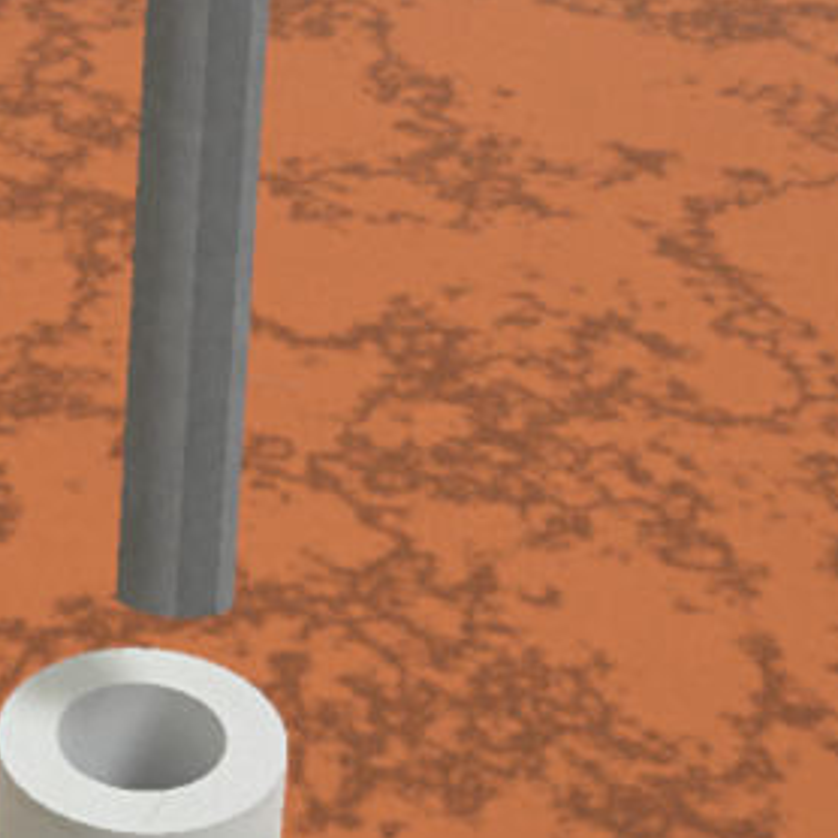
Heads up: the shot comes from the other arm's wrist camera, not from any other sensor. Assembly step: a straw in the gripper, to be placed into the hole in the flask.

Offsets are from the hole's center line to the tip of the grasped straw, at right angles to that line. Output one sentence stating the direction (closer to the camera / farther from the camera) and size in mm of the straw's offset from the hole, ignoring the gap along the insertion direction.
The straw is 1.5 mm farther from the camera.
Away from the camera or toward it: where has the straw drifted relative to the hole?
Away from it
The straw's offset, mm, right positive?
1.1 mm
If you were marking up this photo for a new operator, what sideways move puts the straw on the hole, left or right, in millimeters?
Left, 1.1 mm
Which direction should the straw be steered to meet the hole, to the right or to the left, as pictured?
It should be steered to the left.
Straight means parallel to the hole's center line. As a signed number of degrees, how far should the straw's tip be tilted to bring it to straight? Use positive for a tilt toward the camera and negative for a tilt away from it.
-17.0°
